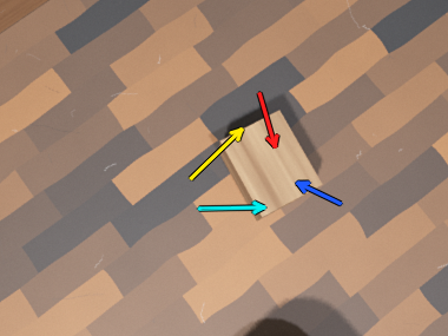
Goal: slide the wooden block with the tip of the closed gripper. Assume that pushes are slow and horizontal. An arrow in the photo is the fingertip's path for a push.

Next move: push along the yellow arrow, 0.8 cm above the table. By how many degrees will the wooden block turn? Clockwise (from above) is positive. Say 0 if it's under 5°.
54
